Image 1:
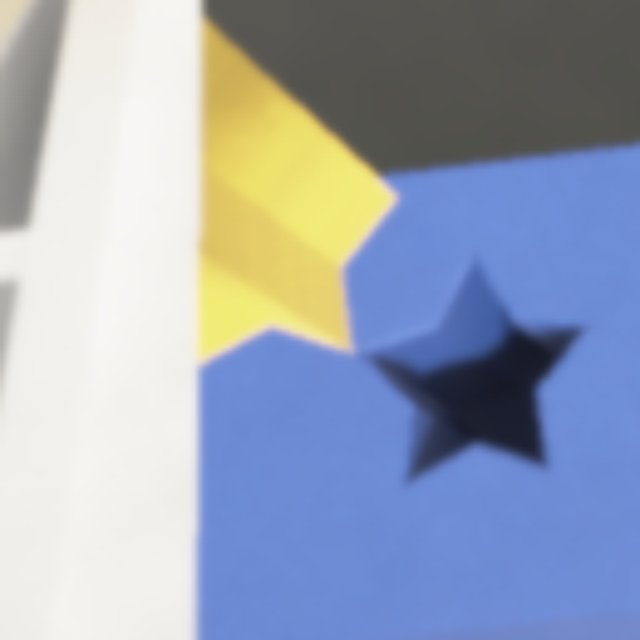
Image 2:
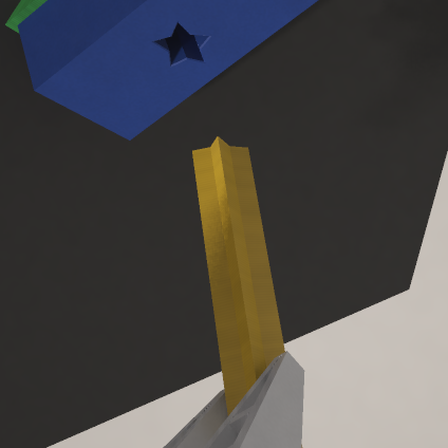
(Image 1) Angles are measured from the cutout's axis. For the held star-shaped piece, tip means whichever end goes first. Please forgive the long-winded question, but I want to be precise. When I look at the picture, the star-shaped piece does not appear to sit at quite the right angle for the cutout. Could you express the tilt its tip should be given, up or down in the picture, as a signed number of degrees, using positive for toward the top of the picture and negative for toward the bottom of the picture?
-4.6°
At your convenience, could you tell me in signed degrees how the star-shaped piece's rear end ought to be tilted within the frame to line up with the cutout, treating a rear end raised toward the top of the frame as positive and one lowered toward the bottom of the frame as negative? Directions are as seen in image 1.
+4.6°
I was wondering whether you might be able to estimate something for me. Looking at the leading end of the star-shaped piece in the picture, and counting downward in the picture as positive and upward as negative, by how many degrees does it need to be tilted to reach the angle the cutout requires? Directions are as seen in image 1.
+4.6°
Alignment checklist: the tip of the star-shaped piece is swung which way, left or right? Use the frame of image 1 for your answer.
left
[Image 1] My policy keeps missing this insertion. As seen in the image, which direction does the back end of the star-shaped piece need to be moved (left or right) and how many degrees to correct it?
Left, 7.3 degrees
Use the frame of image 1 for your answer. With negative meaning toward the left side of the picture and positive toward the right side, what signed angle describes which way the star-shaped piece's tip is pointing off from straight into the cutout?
-7.3°
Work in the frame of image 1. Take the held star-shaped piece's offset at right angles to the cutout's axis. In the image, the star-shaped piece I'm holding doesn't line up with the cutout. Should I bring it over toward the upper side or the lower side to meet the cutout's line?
upper
